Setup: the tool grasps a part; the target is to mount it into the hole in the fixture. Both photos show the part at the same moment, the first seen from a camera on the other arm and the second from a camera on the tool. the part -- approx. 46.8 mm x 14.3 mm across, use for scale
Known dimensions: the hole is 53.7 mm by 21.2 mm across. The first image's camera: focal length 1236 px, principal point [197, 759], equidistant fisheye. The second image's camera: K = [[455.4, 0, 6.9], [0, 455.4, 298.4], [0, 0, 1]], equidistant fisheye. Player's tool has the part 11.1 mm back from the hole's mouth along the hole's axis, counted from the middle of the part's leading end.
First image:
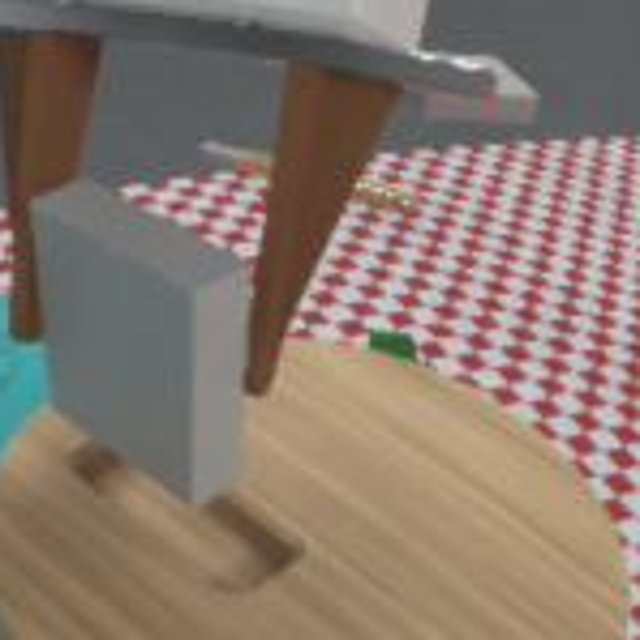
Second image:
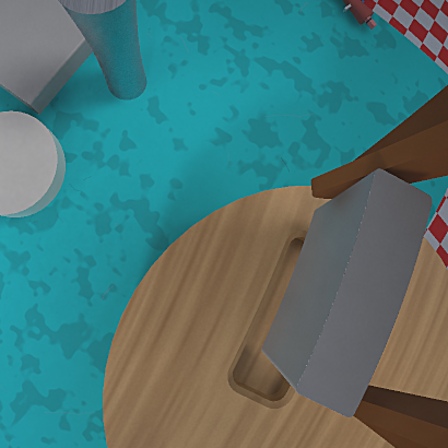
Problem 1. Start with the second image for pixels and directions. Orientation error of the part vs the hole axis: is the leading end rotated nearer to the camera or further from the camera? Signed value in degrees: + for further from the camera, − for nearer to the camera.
+4

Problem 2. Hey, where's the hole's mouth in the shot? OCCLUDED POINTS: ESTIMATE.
[291, 321]

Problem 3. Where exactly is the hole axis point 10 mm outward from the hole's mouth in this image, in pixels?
[299, 325]

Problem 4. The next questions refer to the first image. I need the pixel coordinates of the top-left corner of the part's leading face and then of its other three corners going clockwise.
[48, 406], [97, 379], [244, 478], [194, 510]

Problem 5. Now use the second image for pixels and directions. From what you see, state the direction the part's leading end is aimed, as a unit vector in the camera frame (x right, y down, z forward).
[0.41, -0.04, 0.91]

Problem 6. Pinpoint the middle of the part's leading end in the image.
[310, 288]

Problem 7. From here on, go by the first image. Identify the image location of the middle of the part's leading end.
[142, 440]

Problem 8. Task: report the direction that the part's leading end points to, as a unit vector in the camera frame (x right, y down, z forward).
[0.00, 0.56, 0.83]

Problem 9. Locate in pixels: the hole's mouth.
[182, 502]

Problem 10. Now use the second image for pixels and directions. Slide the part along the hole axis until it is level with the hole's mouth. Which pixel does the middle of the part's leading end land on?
[300, 286]

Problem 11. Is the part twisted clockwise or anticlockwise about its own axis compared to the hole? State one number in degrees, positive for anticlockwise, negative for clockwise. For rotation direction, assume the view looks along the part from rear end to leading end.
+1

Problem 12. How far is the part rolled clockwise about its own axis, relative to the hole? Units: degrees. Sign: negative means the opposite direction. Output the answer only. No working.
-1

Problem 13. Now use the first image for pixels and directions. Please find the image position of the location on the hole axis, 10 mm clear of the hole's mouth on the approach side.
[185, 467]

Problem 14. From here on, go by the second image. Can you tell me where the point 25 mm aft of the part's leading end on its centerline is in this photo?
[333, 290]

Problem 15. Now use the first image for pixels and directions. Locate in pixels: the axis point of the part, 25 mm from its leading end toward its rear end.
[139, 348]

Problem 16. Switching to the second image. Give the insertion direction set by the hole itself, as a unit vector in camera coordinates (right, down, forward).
[0.35, -0.08, 0.93]

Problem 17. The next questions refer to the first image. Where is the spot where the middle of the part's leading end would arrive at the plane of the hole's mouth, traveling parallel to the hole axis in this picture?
[140, 479]

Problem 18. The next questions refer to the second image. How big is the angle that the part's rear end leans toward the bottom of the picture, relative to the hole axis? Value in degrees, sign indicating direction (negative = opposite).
-1

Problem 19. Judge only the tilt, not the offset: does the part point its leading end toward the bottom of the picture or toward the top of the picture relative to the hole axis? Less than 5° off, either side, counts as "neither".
neither

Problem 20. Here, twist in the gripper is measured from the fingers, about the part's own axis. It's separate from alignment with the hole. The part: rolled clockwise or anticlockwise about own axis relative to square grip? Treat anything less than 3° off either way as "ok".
clockwise

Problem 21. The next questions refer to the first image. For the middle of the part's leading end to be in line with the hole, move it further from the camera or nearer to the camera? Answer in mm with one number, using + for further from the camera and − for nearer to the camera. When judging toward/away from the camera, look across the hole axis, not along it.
-6.9

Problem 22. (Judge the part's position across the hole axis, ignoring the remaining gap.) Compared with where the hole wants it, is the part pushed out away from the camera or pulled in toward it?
Pushed out
